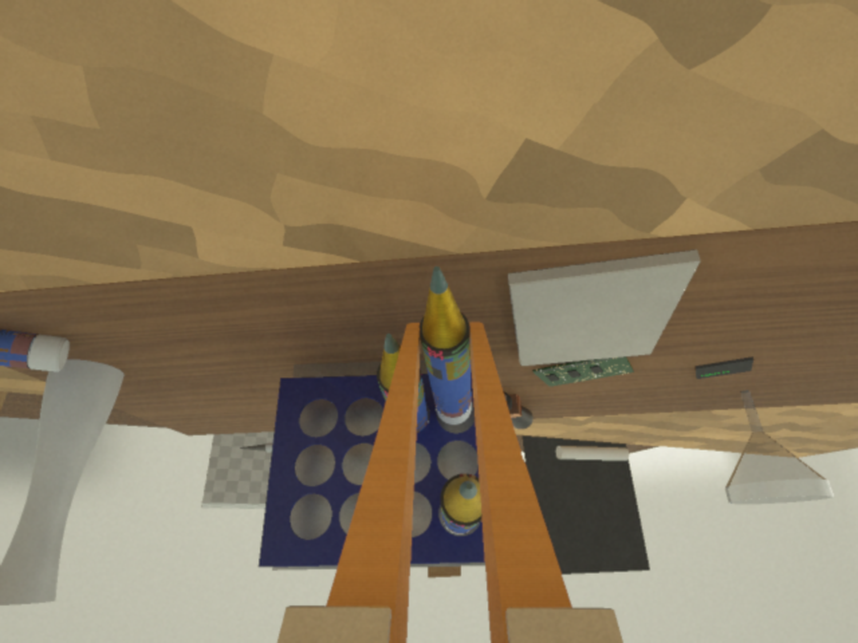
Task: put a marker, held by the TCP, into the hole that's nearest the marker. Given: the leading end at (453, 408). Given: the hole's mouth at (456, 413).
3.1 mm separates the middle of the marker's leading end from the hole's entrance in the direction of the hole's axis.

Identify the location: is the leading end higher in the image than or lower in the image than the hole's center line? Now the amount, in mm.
higher, 1.9 mm

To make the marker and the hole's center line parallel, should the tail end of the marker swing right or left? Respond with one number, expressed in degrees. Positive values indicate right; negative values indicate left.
3

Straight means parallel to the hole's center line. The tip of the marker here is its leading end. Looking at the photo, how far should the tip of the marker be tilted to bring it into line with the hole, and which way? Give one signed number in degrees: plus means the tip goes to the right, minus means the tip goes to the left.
-3°

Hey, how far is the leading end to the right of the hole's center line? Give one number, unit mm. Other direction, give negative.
-1.1

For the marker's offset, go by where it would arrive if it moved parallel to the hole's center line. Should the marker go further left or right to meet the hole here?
right

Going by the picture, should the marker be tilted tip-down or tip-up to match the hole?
tip-up

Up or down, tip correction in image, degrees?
Up 2°

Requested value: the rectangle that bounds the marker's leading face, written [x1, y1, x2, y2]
[438, 393, 469, 422]

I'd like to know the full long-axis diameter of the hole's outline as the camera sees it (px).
40 px

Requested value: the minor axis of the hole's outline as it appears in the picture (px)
39 px

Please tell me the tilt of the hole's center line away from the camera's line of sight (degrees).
15°

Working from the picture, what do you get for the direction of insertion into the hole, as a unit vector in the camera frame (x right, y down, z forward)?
[0.03, 0.43, 0.90]

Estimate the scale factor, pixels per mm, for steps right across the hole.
1.9

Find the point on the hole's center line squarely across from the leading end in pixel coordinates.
(456, 411)

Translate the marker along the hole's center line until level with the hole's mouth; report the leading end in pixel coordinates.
(453, 409)

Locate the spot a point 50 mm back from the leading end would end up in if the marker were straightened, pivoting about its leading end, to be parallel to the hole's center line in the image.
(455, 375)

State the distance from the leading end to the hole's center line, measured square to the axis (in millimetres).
2.2 mm
